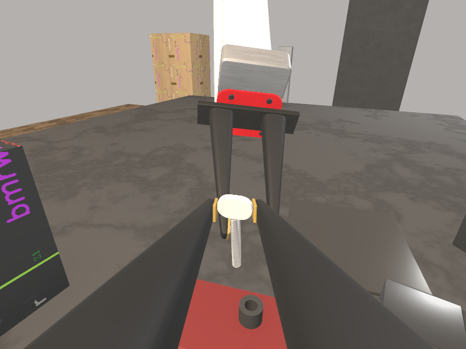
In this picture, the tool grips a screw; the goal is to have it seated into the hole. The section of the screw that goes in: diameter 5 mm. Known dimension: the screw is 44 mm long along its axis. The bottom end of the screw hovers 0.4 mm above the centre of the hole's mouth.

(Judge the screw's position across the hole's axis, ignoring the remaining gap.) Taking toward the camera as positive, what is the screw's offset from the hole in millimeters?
-24.4 mm
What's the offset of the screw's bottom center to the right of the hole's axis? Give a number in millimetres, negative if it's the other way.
-7.9
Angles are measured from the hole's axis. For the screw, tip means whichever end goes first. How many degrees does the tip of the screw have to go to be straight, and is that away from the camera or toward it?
5°, toward the camera
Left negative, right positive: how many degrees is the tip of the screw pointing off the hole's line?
2°
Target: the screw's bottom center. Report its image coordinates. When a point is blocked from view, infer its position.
[236, 264]
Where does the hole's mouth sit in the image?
[251, 304]
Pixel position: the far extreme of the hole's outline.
[251, 299]
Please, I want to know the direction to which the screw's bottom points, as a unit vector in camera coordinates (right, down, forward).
[0.03, 0.87, 0.49]
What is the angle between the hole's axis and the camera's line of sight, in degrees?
39
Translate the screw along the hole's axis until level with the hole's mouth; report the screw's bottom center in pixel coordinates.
[236, 264]
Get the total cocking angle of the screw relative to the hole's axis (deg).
5
